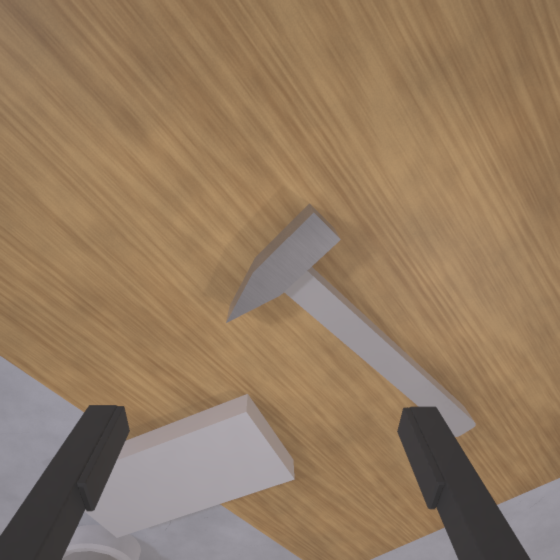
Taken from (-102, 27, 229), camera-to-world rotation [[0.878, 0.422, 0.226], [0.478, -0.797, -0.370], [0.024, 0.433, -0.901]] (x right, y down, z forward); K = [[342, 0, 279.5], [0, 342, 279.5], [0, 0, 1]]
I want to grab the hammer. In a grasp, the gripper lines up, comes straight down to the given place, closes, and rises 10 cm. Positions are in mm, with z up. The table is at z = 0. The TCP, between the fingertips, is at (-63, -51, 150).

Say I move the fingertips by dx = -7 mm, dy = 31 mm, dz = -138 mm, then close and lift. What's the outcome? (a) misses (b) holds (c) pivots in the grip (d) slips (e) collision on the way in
d

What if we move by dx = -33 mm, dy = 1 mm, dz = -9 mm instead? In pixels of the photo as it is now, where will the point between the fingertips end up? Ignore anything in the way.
(176, 359)

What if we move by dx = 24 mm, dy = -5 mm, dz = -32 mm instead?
(310, 383)

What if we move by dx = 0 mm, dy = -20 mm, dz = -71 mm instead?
(250, 334)

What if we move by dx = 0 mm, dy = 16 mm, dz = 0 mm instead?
(290, 383)

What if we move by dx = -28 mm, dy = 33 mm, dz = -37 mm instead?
(240, 251)

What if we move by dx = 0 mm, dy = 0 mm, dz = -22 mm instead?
(266, 371)

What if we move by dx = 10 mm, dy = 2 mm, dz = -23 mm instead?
(291, 375)
